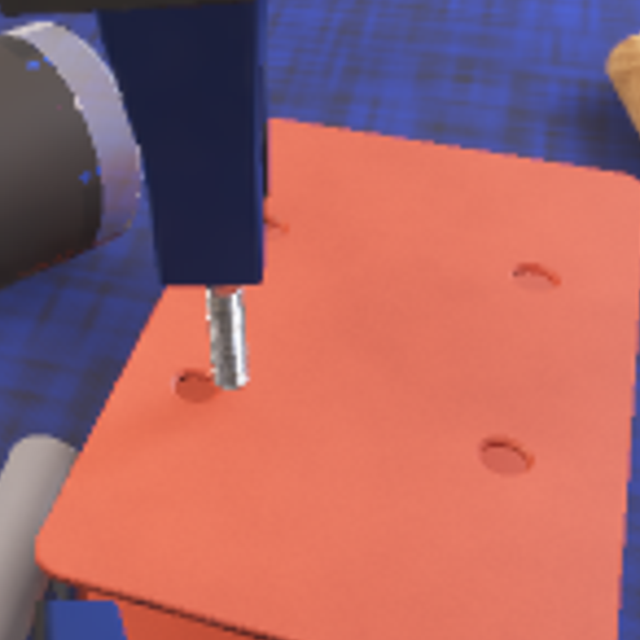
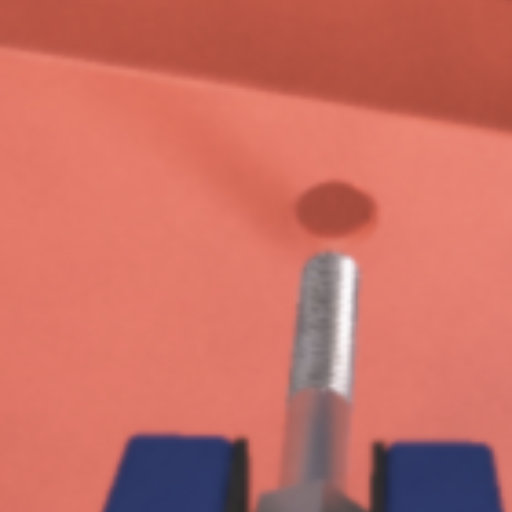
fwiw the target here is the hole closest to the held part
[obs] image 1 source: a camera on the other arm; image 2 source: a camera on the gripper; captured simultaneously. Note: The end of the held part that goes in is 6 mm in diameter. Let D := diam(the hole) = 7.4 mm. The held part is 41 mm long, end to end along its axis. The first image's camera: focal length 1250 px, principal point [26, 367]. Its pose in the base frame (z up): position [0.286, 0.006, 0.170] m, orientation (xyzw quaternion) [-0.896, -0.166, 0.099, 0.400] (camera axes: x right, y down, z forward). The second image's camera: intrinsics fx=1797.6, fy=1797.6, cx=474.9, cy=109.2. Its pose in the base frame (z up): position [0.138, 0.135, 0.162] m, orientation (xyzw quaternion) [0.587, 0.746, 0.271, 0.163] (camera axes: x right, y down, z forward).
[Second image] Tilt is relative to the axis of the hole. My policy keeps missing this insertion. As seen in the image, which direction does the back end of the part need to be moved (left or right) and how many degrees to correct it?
Right, 3 degrees

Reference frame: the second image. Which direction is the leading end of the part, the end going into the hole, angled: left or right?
right

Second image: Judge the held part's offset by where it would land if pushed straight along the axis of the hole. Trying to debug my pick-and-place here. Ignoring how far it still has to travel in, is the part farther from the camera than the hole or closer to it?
Farther

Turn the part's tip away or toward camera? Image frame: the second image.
toward

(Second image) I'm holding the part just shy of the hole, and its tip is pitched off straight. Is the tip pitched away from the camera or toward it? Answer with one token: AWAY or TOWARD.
AWAY
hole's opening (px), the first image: [196, 384]
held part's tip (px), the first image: [230, 379]
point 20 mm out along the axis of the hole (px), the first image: [201, 291]
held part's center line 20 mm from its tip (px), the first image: [224, 288]
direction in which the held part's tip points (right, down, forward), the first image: [0.16, 0.71, 0.68]
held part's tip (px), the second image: [330, 274]
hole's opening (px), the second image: [333, 215]
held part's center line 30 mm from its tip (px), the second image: [312, 482]
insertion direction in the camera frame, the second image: [-0.08, -0.59, 0.80]
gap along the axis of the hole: 2.3 mm
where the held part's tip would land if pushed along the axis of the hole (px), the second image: [330, 259]
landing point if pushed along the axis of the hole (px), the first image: [229, 388]
